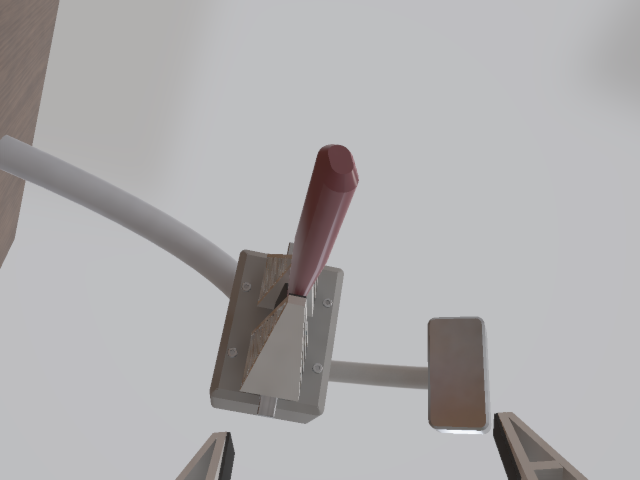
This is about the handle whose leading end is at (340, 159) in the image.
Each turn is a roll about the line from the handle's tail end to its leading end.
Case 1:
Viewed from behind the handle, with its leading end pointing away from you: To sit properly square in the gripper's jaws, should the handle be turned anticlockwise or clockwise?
anticlockwise
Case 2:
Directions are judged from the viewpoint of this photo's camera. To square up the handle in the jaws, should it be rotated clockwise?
yes
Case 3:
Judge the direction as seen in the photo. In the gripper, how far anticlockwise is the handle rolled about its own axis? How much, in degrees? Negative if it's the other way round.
19
